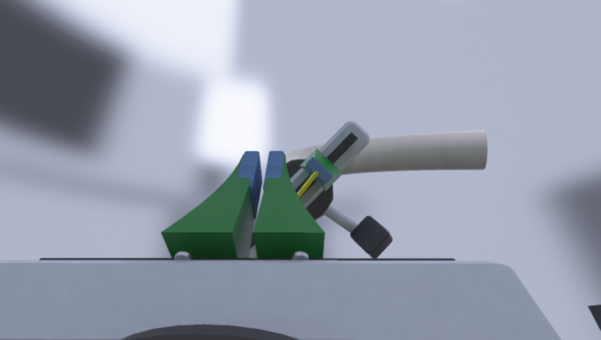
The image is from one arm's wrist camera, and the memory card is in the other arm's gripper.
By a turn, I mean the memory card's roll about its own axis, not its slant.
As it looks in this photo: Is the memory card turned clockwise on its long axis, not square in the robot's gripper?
no
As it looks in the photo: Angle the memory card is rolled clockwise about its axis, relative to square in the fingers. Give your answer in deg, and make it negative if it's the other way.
-6
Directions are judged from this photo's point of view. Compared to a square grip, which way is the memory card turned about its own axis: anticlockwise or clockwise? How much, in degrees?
6° anticlockwise
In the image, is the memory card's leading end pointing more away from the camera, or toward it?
toward
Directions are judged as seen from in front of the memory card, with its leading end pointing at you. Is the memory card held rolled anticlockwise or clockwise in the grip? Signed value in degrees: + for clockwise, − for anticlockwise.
-6
